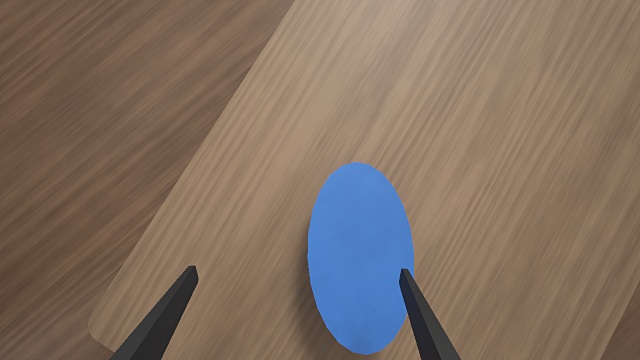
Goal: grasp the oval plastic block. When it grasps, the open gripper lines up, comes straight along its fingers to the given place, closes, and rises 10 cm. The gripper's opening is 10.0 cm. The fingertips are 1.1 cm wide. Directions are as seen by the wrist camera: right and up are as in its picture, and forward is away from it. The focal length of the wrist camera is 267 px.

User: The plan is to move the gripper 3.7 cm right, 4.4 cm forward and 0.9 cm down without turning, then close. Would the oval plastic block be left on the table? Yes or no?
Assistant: No

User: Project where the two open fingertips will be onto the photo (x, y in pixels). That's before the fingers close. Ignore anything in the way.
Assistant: [283, 263] and [435, 265]

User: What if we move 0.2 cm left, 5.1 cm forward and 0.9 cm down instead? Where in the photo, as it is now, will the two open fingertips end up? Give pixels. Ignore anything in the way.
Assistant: [227, 259] and [374, 261]

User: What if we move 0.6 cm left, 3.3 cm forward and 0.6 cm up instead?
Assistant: [211, 244] and [373, 246]
